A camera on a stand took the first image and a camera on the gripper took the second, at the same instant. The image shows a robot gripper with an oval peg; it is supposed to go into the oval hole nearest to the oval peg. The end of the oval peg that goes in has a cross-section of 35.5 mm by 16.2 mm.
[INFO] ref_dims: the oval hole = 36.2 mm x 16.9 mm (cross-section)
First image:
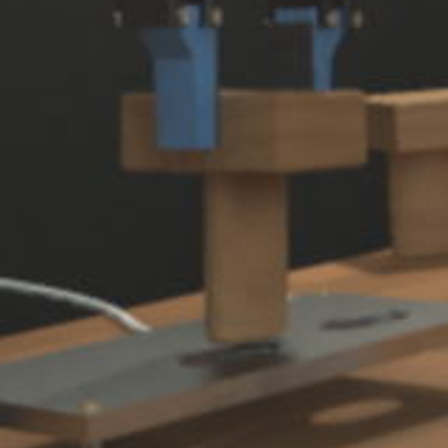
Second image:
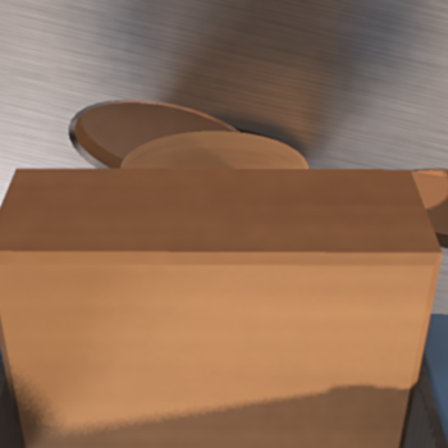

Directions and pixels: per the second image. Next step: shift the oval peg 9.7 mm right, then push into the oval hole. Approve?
Not yet. That move goes the wrong way. Swing the oval peg's rear end 4° left, pivoting on its tip. Roll it 12° clockwise, as seen from its rear end. Move the oval peg 9.7 mm left. Then push it straight in.
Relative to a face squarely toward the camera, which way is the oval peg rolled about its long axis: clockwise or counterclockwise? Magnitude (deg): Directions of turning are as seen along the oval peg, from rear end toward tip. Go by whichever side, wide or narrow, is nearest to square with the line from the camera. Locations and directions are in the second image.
counterclockwise, 1°
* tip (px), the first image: (247, 337)
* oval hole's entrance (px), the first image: (224, 354)
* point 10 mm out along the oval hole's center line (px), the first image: (222, 318)
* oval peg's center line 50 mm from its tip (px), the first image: (245, 157)
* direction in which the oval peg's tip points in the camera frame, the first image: [0.01, 1.00, -0.06]
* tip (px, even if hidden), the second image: (214, 167)
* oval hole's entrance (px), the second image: (166, 150)
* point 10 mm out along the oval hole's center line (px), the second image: (159, 174)
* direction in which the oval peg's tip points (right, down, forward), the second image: [0.01, -0.60, 0.80]
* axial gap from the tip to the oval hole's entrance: 3.2 mm
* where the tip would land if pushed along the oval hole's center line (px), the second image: (215, 160)
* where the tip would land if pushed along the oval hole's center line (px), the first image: (247, 348)
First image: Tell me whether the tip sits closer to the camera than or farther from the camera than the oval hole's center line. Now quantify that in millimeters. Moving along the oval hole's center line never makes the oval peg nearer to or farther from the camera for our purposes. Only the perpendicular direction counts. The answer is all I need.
farther, 7.1 mm
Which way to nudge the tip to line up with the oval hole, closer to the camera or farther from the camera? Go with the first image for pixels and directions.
closer
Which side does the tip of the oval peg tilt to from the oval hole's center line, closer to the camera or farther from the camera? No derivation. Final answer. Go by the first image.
closer
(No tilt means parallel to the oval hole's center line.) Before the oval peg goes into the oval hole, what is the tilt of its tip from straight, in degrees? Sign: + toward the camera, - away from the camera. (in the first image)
+3°
